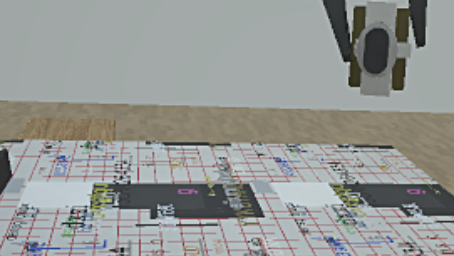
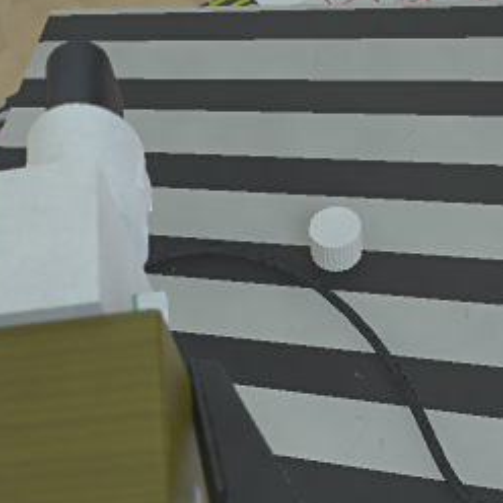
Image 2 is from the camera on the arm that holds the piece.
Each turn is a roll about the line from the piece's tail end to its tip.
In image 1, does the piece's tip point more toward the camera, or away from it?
toward
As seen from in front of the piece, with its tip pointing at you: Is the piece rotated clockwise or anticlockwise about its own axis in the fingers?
clockwise
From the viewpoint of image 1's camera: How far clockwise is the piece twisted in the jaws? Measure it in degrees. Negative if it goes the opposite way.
16
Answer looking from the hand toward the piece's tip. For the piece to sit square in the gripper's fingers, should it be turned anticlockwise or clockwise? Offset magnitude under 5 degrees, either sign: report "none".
clockwise
